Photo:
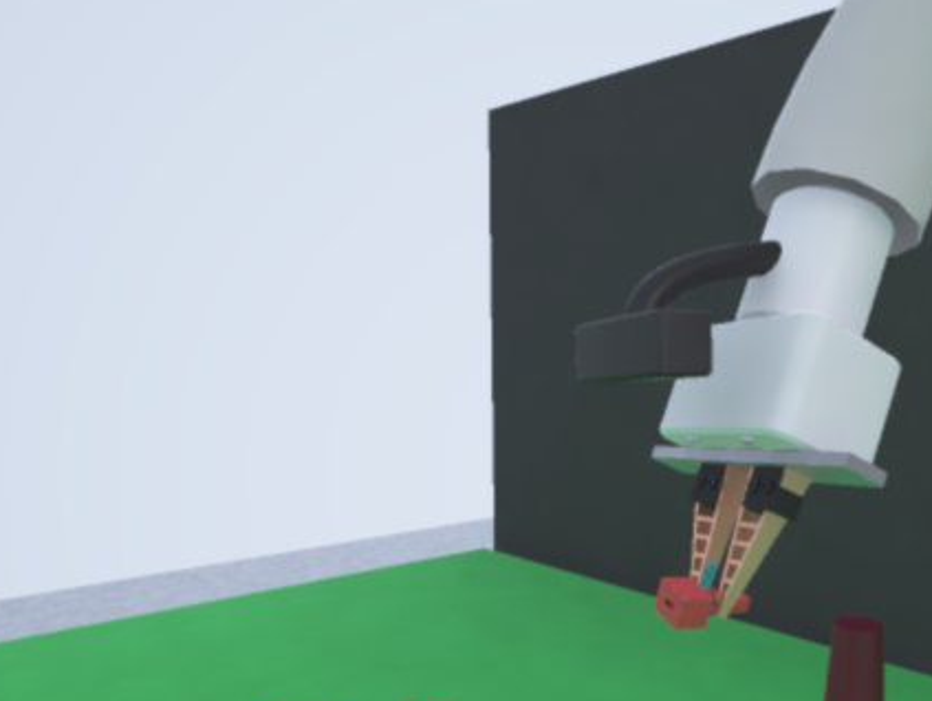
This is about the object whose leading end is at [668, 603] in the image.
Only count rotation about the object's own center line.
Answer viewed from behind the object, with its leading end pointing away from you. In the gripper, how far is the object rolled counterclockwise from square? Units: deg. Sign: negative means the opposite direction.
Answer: 20
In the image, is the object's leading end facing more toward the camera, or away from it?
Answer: Toward
